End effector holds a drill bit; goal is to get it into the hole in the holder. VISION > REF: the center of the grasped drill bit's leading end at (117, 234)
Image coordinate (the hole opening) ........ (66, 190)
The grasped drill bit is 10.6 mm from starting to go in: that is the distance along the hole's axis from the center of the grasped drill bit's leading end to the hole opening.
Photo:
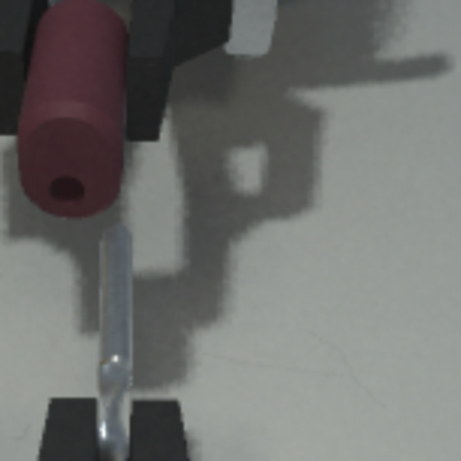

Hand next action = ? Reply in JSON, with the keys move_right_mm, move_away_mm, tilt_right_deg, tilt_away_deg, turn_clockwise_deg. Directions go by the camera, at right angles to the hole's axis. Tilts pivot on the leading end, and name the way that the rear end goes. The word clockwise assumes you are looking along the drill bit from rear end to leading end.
{"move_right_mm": -7.9, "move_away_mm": 2.5, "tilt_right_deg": -2, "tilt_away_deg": 3, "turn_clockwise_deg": 0}
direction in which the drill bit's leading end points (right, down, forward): [0.02, -0.77, 0.64]
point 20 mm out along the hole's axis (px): (54, 288)
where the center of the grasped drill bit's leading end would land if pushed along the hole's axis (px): (120, 183)
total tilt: 4 degrees
